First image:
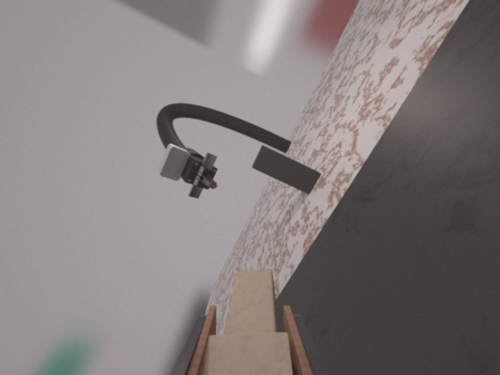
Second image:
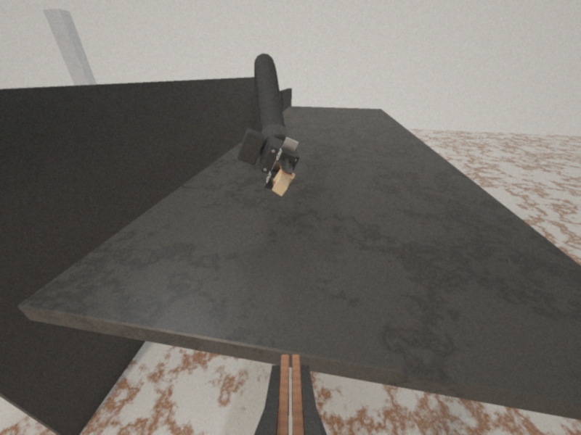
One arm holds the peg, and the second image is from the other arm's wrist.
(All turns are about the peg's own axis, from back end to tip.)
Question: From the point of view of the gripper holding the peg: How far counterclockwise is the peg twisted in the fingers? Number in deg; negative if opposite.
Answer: 7

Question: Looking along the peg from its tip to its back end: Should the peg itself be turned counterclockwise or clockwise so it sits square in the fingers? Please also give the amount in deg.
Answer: 7° counterclockwise

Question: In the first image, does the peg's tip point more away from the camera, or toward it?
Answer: Away

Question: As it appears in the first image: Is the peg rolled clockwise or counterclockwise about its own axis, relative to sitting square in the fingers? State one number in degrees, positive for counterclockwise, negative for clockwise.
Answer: 7

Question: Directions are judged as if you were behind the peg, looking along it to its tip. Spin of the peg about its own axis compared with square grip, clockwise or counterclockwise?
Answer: Counterclockwise

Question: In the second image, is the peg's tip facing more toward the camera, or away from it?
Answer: Toward
